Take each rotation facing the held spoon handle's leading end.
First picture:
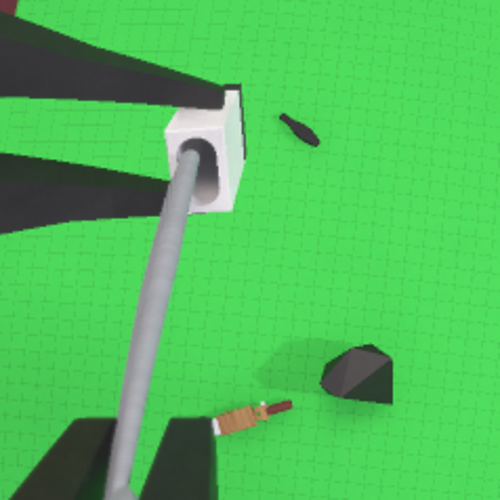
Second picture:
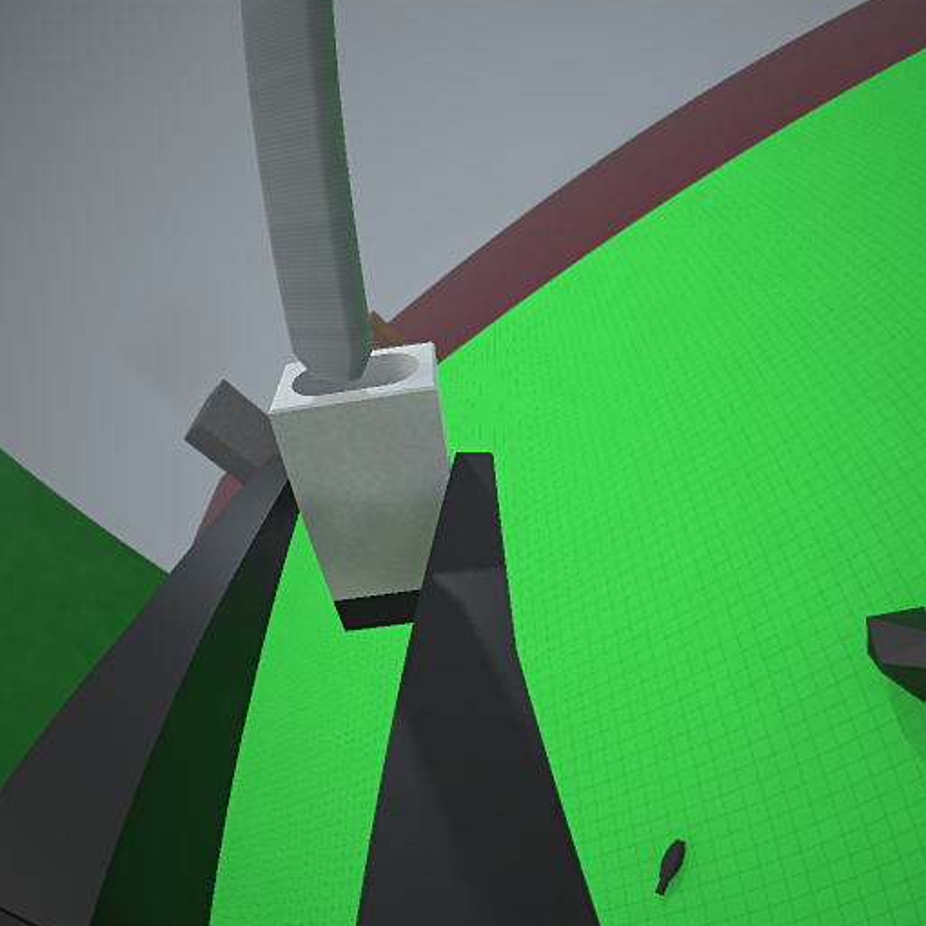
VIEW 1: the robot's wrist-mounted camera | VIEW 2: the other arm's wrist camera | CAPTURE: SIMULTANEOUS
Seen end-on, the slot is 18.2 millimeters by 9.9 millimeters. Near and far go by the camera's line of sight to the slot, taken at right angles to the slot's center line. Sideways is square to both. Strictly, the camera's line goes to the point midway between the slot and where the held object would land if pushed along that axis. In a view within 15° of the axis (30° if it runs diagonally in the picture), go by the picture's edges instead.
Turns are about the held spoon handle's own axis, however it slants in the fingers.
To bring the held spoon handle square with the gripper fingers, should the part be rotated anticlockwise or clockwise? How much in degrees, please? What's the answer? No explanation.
Clockwise, 29 degrees
